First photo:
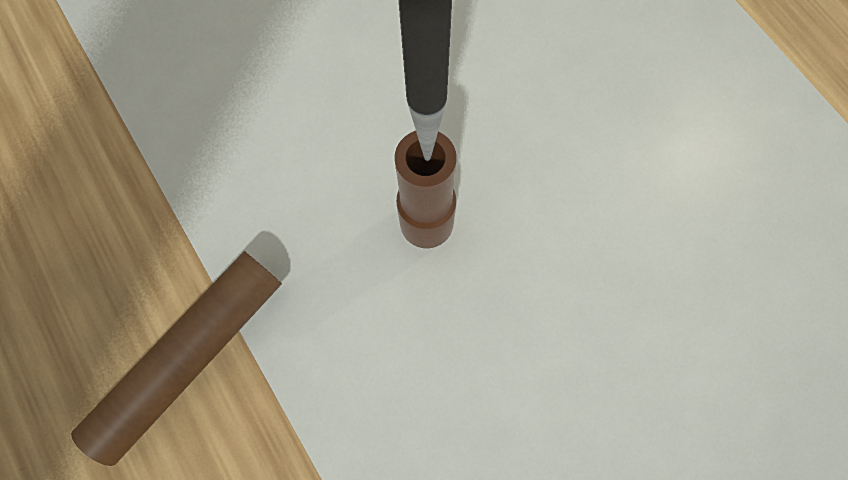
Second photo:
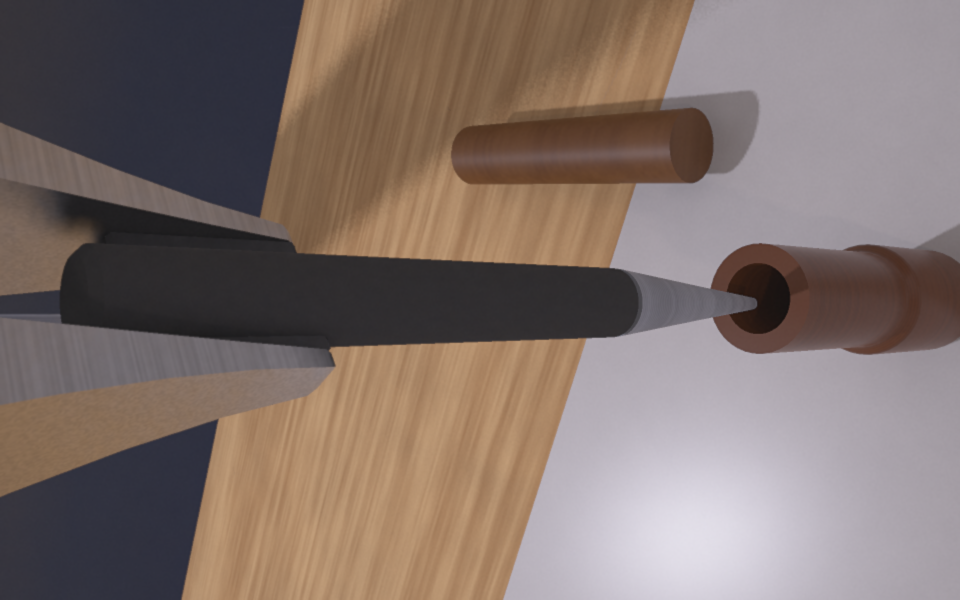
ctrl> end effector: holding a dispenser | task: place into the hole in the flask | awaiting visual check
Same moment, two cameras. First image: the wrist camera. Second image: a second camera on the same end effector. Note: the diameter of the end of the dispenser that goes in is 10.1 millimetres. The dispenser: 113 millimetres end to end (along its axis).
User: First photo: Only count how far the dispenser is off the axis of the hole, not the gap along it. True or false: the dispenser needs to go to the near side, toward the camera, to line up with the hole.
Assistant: False
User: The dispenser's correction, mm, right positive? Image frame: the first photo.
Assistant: -1 mm
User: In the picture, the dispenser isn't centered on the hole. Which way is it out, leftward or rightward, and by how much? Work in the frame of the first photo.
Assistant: Rightward, 1 mm
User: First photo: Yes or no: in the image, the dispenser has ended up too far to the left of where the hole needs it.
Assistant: No
